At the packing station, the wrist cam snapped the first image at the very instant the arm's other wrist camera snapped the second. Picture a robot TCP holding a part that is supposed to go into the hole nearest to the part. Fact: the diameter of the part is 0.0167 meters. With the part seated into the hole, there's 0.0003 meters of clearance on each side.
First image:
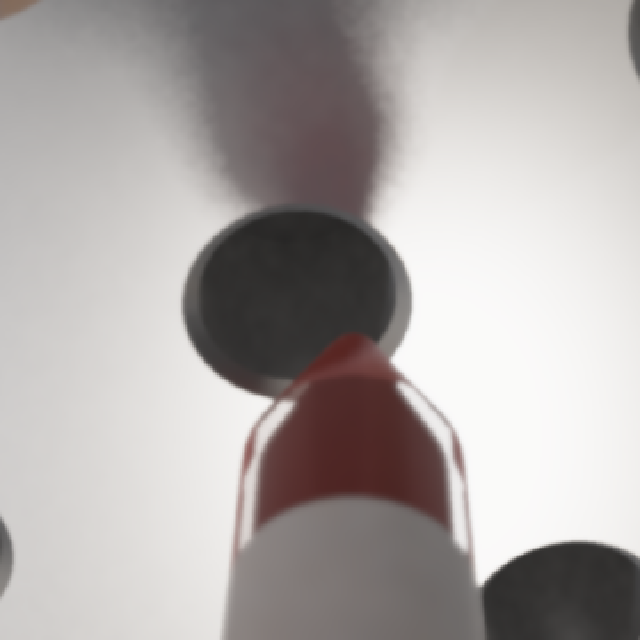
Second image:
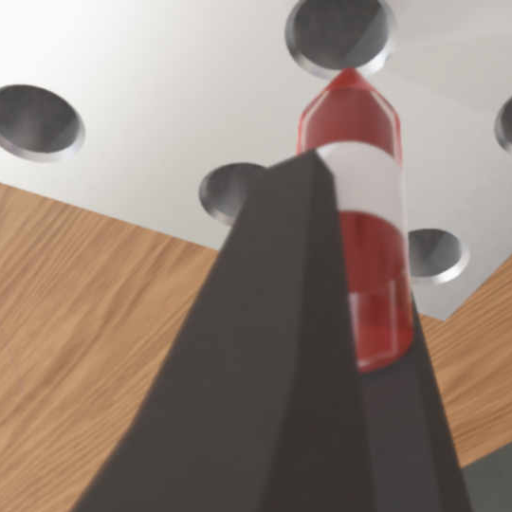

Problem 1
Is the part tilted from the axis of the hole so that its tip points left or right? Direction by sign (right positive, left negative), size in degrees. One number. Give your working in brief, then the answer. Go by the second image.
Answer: Tip at x=349, y=77
30 mm back along its center line: x=348, y=191
If it were straight, that would be at x=353, y=199
The difference has a component of 4.6 px left
At about 6.62 px/mm, that's 4.6 / 6.62 = 0.7 mm
Its tail end leans asin(0.7 / 30) = 1° that way, so its tip points right
Answer: +1
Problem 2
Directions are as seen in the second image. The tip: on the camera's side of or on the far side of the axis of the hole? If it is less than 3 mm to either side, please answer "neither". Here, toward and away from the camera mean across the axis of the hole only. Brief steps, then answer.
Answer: The second image: tip at x=349, y=77, hole at x=341, y=35
The first image: tip at x=353, y=355, hole at x=298, y=306
Let g be the gap along the axis, d the offset away from the second image's camera, and s the offset to the right in the second image
s ≈ 1.3 mm
In the second image it looks 7.2 mm out along the axis: 0.56 g + 0.83 d - 0.01 s = 7.2
In the first image it looks 4.4 mm across the axis (right is positive): 0.88 d + 0.47 s = 4.4
Solving: g = 6.5 mm, d = 4.3 mm
Answer: Far side
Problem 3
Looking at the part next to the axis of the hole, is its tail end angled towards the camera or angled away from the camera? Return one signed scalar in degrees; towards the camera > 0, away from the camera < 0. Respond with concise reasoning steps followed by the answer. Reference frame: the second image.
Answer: Tip at x=349, y=77
30 mm back along its center line: x=348, y=191
If it were straight, that would be at x=353, y=199
The difference has a component of 7.9 px towards the camera
At about 4.72 px/mm, that's 7.9 / 4.72 = 1.7 mm
Its tail end leans asin(1.7 / 30) = 3° that way, so its tip points away from the camera
Answer: +3
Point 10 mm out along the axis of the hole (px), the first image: x=301, y=372
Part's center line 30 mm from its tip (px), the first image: x=353, y=612
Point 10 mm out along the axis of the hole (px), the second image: x=341, y=69
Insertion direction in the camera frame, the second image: [0.01, -0.76, 0.64]
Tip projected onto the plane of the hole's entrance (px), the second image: x=349, y=55
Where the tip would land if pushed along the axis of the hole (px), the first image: x=349, y=311
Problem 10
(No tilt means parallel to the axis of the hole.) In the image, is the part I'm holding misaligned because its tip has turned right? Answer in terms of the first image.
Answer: Yes
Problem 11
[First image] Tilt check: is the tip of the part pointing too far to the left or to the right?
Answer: right
